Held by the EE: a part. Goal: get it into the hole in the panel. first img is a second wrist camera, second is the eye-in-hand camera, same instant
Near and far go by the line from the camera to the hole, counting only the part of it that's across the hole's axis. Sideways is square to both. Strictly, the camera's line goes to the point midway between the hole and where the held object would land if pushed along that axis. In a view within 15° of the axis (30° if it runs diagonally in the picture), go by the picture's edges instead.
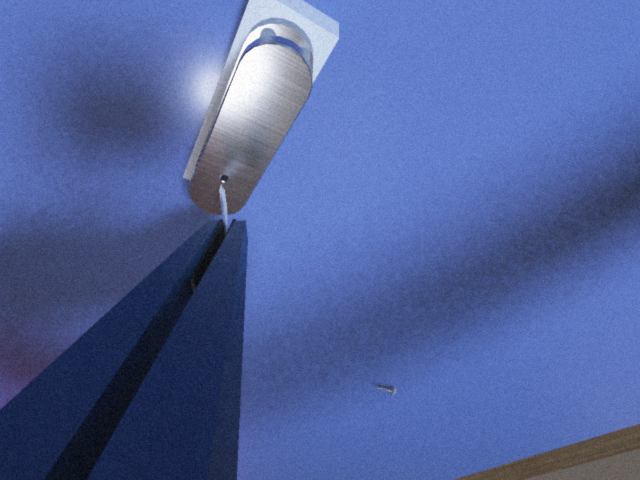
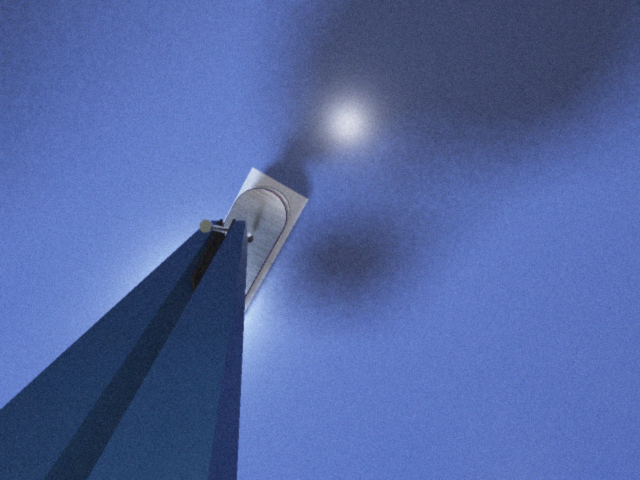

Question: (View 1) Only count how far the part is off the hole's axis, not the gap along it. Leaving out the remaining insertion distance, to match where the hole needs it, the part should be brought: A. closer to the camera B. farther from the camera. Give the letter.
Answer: A

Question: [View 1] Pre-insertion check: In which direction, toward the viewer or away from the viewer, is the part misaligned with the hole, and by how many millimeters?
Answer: Away from the viewer, 1.9 mm

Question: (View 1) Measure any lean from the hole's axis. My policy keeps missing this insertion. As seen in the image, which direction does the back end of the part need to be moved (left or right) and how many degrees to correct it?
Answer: Left, 17 degrees

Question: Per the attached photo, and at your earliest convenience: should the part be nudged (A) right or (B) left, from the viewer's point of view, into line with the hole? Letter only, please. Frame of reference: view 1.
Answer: A

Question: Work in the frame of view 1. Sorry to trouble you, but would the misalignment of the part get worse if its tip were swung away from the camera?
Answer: No

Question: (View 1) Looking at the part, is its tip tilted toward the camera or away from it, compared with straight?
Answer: toward

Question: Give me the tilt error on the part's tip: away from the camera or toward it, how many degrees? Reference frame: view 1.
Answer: Toward the camera, 9°
